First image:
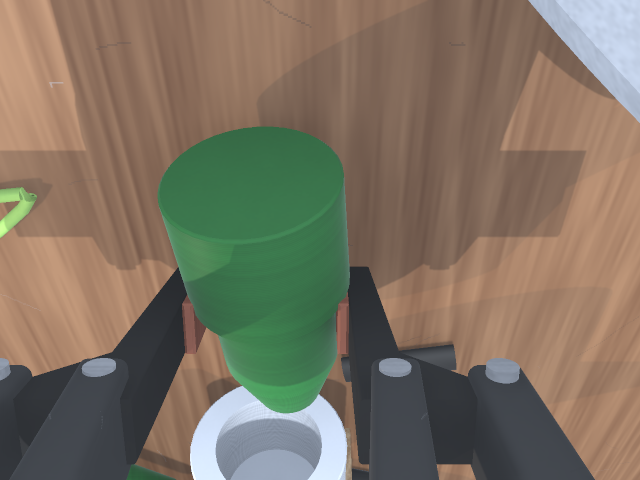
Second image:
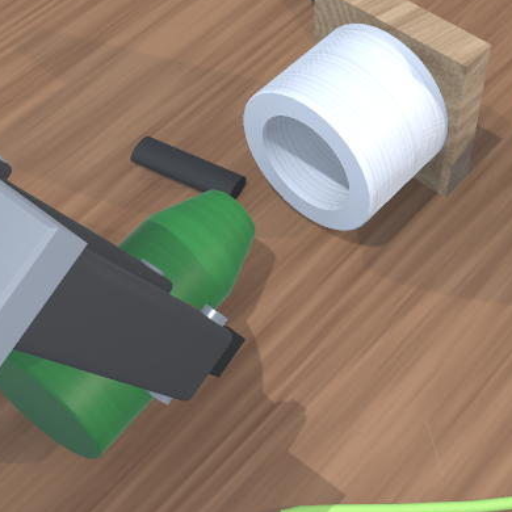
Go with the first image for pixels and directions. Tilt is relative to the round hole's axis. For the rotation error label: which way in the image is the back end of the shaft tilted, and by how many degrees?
Left, 4.1°
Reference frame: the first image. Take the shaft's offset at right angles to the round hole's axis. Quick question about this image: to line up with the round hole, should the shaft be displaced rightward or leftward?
It should be displaced leftward.
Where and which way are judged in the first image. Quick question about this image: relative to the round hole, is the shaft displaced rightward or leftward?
It's displaced rightward.
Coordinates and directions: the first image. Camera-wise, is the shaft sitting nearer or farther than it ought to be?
farther
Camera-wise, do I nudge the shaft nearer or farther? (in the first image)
nearer
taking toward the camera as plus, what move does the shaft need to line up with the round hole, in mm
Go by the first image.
+3 mm
